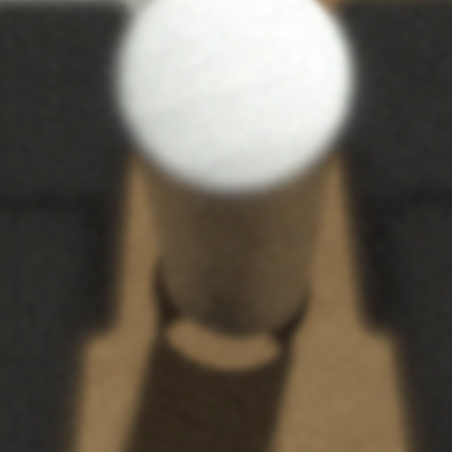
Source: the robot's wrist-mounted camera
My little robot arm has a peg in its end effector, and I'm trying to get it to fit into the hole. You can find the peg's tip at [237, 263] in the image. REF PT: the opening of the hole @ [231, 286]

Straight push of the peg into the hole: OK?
Not yet. Swing the peg's rear end 7° away from the camera, pivoting on its tip. Shift the peg 1 mm left and 1 mm away from the camera. Then slide it straight in.
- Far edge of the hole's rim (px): [222, 208]
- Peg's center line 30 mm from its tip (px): [234, 135]
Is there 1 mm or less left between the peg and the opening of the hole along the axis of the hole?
No
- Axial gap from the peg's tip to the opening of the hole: 7 mm
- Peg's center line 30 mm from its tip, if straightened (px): [217, 66]
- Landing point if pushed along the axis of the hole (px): [240, 298]
